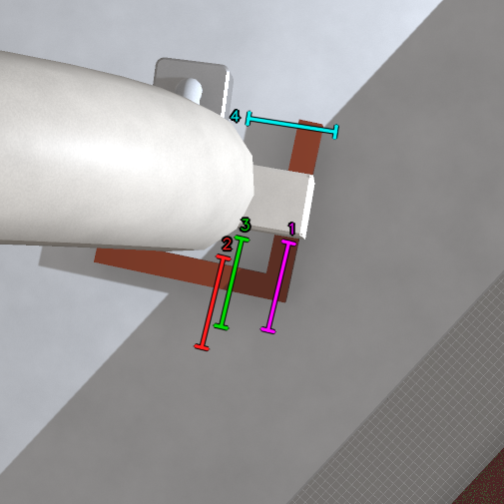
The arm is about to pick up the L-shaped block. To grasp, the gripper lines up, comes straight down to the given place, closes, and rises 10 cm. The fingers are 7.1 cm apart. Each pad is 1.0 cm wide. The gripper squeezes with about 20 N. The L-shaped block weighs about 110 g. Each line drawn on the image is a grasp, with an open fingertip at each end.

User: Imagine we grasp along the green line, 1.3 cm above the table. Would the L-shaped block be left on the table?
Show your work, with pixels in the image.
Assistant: Open fingertips: [221, 326] and [241, 238]
Way in: clear.
The fingers overlap it by 1.1 cm from their tips.
Width at the pads: 1.8 cm
Once gripped, the pads press on it head-on.
Weight: about 110 g
Center of mass: [239, 238], 3.1 cm horizontally from the middle of where it's gripped
The pads can hold that.
Answer: No
